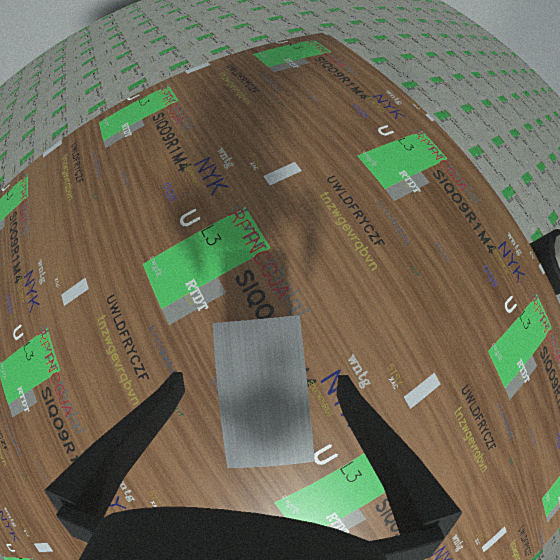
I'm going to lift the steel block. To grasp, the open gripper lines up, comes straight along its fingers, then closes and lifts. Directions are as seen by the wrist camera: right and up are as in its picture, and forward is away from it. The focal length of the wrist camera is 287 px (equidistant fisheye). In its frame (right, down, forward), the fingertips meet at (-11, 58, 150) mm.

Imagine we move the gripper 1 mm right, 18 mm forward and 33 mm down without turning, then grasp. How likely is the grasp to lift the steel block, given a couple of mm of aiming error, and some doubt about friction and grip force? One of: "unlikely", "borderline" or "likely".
unlikely

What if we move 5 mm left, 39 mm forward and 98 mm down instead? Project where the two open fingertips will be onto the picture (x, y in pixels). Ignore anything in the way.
(205, 474) and (313, 478)

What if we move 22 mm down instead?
(187, 416) and (335, 419)

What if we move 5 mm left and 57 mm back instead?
(129, 426) and (351, 438)

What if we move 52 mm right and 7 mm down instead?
(275, 398) and (419, 389)
